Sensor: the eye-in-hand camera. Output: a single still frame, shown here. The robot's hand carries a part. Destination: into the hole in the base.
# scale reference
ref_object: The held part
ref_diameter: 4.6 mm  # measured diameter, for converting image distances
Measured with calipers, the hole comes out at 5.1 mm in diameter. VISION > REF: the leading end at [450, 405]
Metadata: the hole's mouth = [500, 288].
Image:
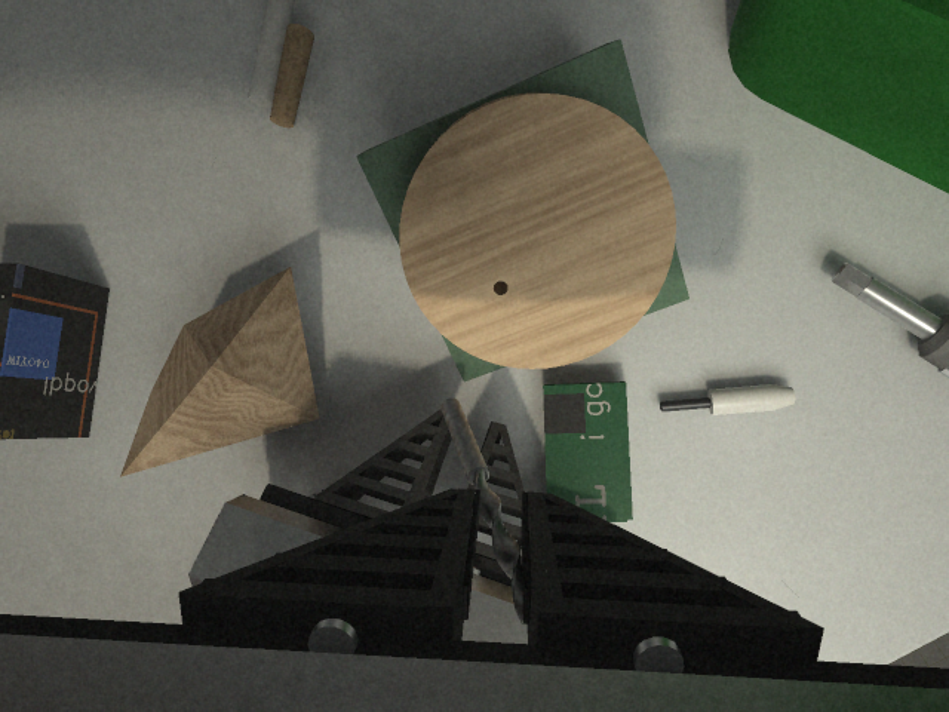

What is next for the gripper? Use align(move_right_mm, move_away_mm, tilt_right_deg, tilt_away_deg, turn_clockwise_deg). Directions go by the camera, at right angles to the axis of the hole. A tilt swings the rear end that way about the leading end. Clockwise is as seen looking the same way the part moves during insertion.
align(14.5, -4.3, -15, -4, 0)

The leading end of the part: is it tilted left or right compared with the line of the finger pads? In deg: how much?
left, 18°

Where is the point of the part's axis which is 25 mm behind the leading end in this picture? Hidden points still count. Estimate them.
[477, 472]

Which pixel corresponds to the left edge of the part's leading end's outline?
[442, 406]

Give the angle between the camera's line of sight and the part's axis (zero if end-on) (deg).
35°

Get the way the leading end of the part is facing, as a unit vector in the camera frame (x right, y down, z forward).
[-0.27, -0.48, 0.84]

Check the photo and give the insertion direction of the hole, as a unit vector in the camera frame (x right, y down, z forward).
[-0.02, -0.43, 0.90]

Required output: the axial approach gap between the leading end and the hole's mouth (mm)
73 mm

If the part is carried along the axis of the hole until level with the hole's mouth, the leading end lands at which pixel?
[459, 300]

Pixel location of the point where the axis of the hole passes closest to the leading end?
[512, 388]

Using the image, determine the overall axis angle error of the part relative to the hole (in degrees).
15°
